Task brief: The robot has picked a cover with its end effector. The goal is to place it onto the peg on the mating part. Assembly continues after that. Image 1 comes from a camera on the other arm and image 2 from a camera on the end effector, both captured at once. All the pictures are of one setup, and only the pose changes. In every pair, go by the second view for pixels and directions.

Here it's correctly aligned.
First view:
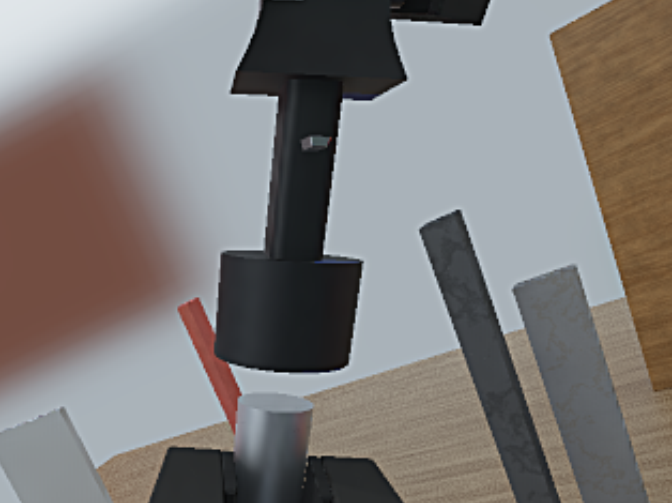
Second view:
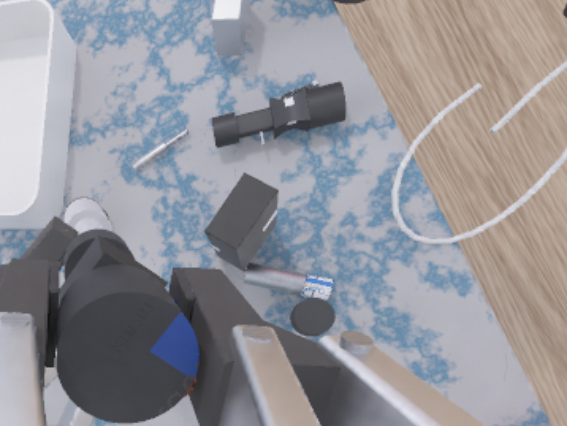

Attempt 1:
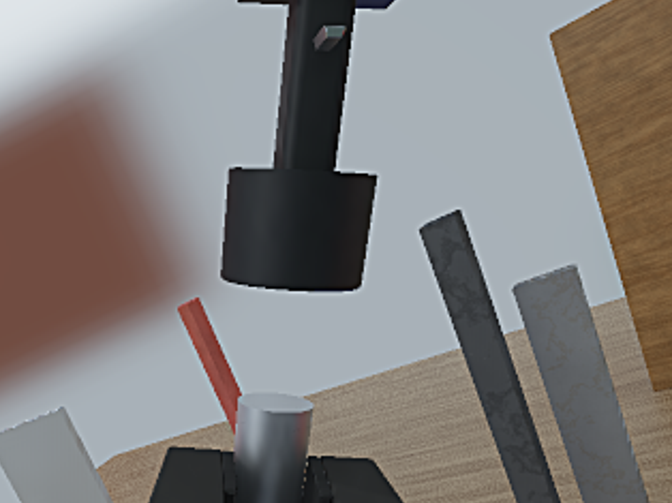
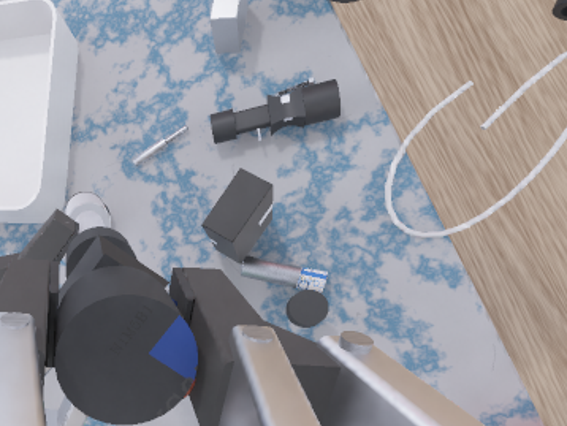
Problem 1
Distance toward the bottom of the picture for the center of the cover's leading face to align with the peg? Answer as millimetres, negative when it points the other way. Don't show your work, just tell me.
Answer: 0

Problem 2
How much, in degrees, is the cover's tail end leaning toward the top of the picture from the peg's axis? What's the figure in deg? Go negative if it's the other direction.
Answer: 0
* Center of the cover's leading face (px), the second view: [99, 259]
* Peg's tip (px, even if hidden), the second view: [95, 247]
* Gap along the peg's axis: 18 mm

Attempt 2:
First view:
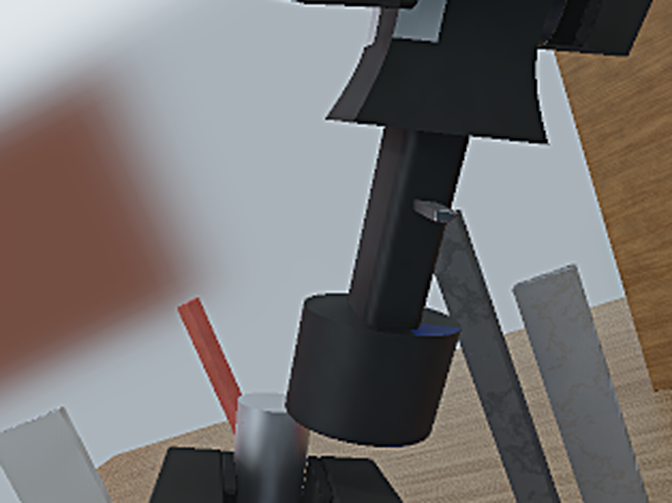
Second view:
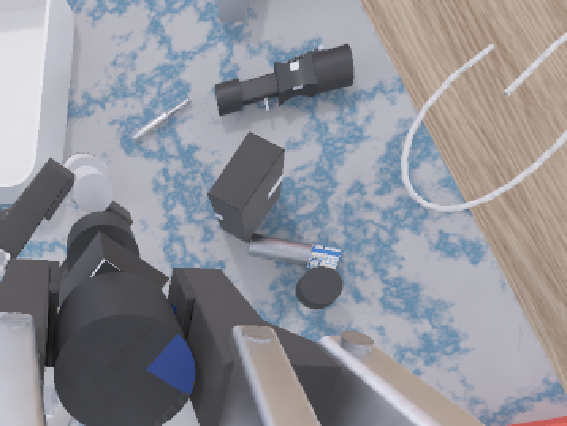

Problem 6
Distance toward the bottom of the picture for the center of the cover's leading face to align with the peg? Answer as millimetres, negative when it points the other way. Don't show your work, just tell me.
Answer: -15

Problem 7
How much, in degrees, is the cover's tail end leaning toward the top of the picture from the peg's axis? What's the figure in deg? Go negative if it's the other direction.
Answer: -7
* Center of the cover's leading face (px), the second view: [100, 244]
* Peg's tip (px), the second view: [93, 193]
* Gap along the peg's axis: 1 mm

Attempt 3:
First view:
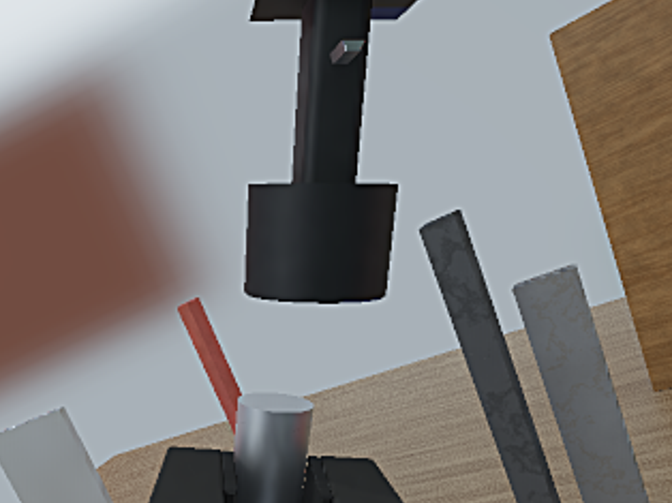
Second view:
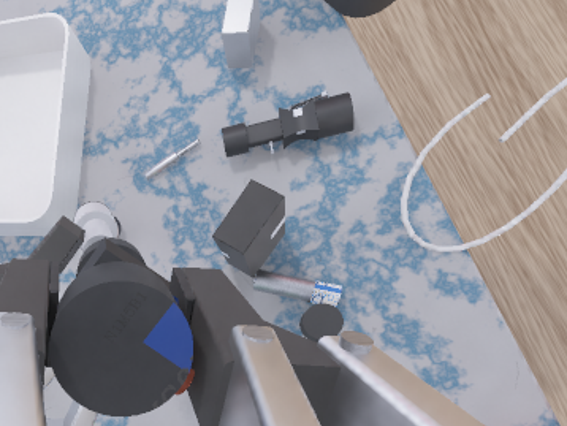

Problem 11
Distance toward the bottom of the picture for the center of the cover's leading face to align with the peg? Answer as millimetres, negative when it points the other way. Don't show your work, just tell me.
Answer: -3

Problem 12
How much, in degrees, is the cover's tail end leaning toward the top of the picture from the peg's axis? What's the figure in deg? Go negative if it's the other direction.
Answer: 2
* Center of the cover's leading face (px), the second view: [111, 271]
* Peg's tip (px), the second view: [100, 252]
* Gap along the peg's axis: 16 mm

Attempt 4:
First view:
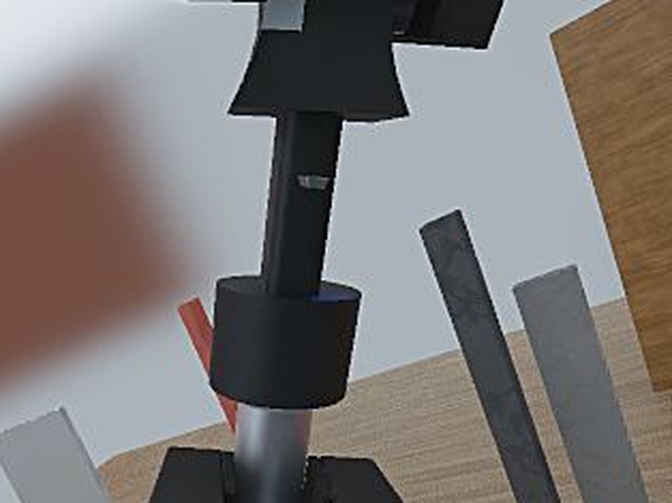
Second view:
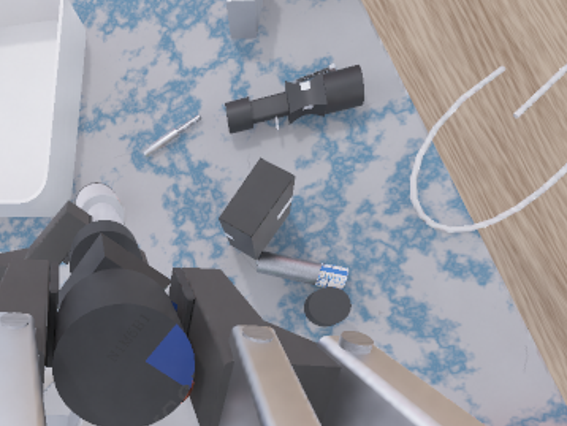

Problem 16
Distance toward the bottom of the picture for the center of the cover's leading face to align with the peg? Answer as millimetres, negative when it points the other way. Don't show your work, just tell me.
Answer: -3

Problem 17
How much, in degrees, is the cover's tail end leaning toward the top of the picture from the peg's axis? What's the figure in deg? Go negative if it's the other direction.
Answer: -3
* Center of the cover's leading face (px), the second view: [103, 252]
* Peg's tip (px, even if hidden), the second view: [111, 242]
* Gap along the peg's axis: 3 mm

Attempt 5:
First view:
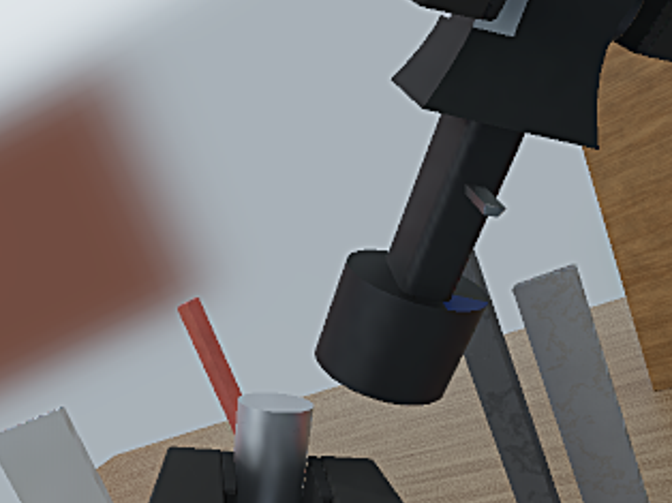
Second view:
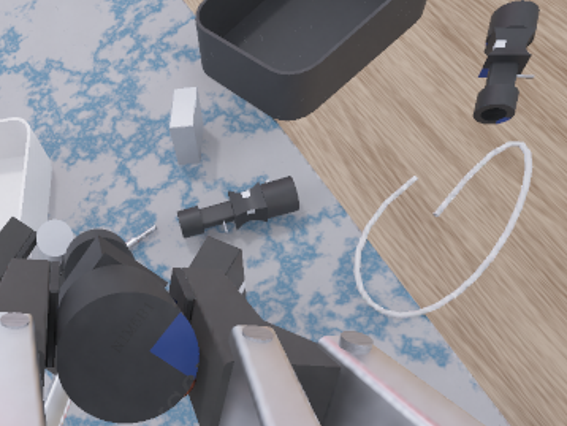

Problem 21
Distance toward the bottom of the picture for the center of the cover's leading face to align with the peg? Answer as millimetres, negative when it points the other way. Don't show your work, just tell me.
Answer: -8

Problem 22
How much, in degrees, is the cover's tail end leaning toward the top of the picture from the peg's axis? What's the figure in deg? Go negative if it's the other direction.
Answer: -18
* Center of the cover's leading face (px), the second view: [97, 261]
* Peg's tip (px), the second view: [54, 238]
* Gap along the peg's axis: 6 mm
